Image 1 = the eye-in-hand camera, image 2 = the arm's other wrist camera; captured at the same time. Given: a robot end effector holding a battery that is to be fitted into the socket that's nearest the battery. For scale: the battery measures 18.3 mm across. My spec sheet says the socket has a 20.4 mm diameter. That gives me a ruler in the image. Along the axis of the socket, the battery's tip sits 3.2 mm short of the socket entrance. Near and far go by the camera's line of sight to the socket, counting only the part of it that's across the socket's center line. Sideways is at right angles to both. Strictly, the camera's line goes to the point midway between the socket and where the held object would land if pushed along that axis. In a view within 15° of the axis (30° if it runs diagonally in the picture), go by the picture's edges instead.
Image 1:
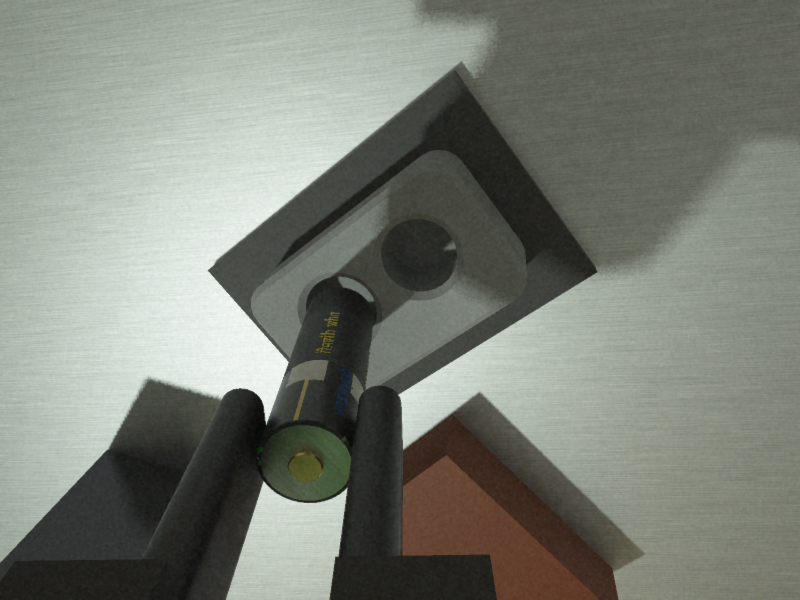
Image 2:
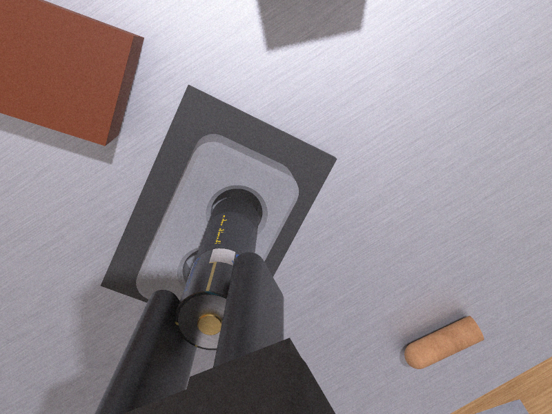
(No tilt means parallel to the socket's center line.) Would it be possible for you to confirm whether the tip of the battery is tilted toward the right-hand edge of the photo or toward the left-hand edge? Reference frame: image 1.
It is tilted toward the left-hand edge.
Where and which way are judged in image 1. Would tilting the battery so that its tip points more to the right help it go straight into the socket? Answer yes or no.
yes
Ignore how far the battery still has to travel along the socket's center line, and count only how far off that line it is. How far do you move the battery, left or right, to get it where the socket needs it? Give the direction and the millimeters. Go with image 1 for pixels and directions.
0.8 mm left
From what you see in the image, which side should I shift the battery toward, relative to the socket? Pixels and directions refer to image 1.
The left
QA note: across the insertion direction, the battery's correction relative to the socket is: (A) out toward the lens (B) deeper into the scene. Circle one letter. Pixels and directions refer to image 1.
B
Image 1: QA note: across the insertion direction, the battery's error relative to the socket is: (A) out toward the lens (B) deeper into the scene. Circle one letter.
A
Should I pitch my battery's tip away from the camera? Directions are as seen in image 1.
No.
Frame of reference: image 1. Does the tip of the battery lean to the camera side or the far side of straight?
It leans to the far side, by 4°.
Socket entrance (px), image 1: [339, 313]
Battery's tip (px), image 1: [340, 317]
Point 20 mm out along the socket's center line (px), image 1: [320, 345]
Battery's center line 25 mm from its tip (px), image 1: [330, 360]
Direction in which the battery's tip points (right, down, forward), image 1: [0.01, -0.38, 0.92]
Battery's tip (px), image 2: [235, 219]
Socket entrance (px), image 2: [236, 214]
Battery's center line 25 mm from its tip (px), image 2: [227, 249]
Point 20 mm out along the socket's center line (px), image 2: [238, 233]
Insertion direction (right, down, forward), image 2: [-0.11, -0.32, 0.94]
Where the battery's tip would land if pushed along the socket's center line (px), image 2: [234, 216]
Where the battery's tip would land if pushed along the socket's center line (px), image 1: [343, 313]
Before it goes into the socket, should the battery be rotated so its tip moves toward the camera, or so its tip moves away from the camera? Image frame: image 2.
It should be rotated so its tip moves away from the camera.
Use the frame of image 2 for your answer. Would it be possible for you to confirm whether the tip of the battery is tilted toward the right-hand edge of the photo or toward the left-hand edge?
It is tilted toward the right-hand edge.
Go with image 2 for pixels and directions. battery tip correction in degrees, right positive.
-7
